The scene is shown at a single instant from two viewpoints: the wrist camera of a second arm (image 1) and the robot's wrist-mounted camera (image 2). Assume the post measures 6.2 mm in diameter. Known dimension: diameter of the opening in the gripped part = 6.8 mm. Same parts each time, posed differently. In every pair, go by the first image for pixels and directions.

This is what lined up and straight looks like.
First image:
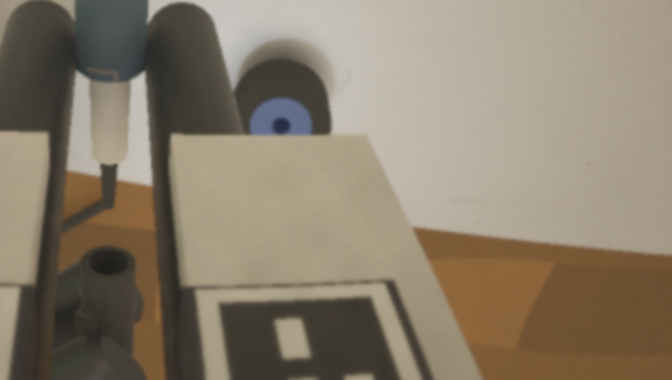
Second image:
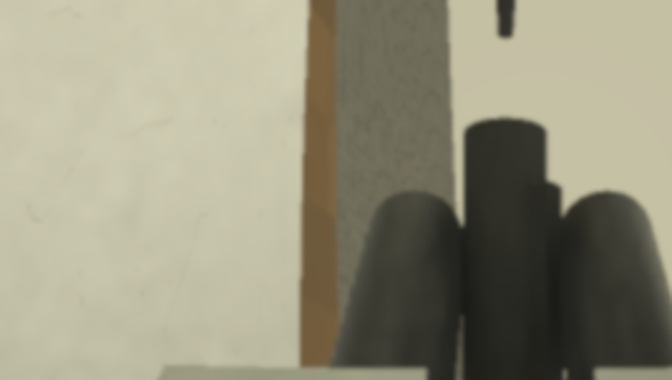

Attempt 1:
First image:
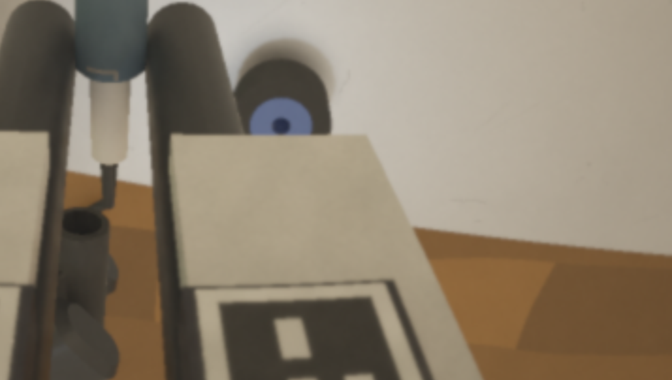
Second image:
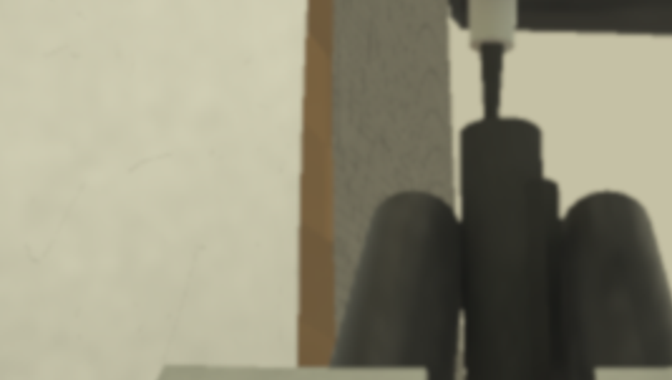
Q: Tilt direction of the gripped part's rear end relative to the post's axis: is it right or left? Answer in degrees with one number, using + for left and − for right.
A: +2

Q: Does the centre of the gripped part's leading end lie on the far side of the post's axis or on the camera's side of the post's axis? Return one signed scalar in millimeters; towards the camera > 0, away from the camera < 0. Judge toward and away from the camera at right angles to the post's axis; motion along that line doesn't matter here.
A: +1.0

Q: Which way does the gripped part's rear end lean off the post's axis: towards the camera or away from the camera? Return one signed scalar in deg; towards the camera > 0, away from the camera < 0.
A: +2
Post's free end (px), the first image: (108, 206)
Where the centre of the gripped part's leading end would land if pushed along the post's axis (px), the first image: (80, 209)
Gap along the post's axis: 2.5 mm

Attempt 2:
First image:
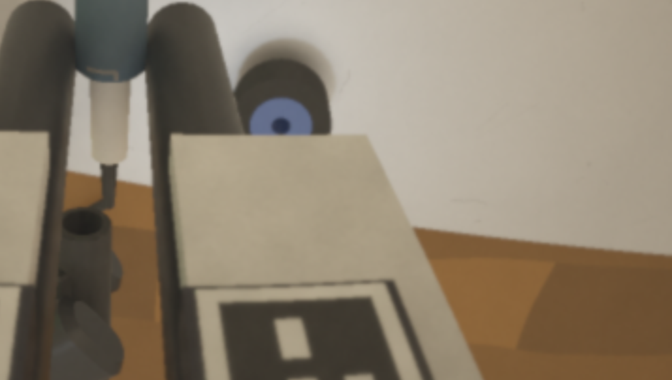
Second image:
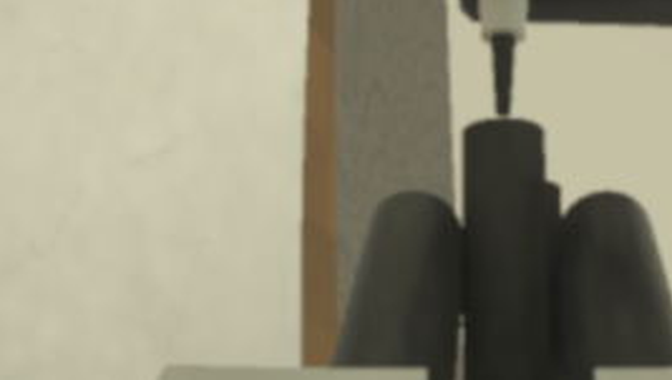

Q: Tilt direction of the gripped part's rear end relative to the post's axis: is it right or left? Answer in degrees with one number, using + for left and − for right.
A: 0

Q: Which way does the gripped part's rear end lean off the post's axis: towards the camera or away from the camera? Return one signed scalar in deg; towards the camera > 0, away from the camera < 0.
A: +1
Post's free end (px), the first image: (108, 206)
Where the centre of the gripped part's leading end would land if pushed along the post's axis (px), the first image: (82, 205)
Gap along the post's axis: 3.4 mm

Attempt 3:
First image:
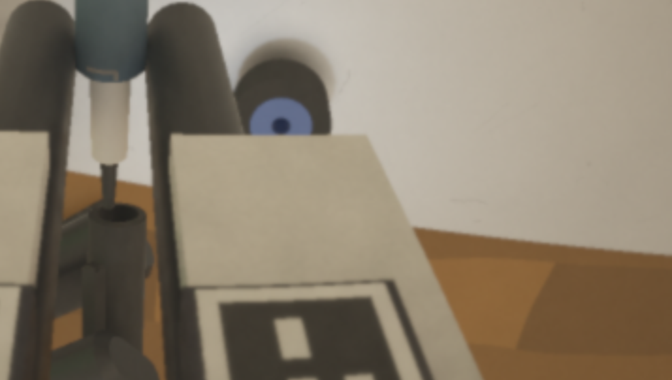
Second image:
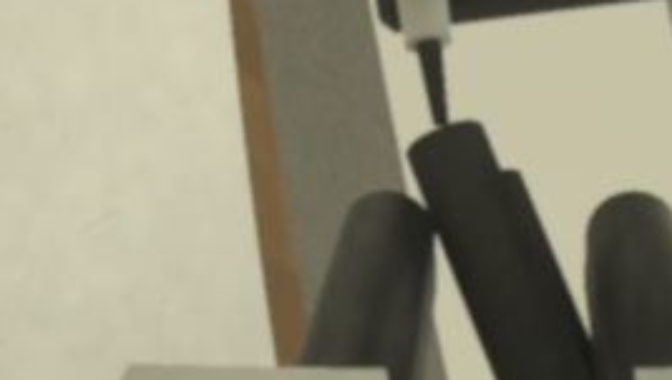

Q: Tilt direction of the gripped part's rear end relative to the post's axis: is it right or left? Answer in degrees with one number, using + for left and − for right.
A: 0

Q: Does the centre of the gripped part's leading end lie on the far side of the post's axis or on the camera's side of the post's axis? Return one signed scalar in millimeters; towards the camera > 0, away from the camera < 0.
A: 0.0

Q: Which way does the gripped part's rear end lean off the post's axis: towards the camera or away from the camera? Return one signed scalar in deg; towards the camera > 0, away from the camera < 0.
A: +12
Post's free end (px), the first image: (108, 206)
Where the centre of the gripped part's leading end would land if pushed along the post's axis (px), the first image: (117, 206)
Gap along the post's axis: 1.4 mm

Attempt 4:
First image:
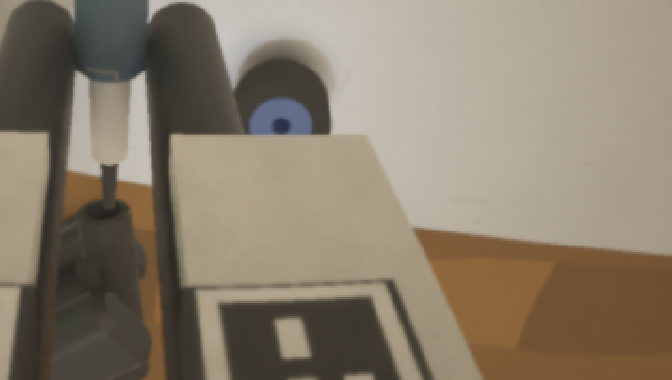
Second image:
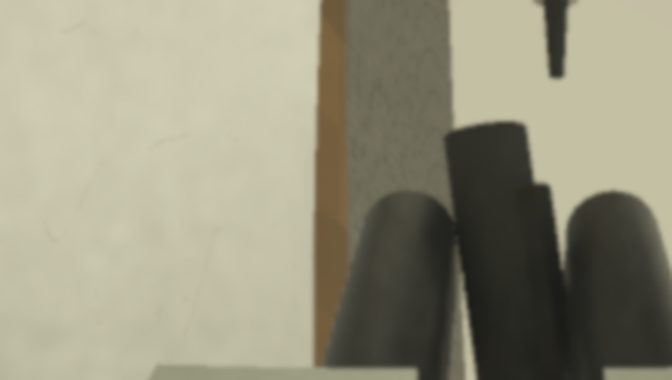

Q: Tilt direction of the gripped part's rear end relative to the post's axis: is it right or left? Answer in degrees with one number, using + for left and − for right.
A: -7

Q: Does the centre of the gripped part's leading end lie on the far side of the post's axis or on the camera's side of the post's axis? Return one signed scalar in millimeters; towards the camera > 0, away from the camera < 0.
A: -8.2

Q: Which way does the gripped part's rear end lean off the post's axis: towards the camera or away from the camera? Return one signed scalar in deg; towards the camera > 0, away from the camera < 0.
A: +8
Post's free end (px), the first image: (108, 206)
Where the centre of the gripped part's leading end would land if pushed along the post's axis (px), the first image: (103, 177)
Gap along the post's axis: 6.9 mm
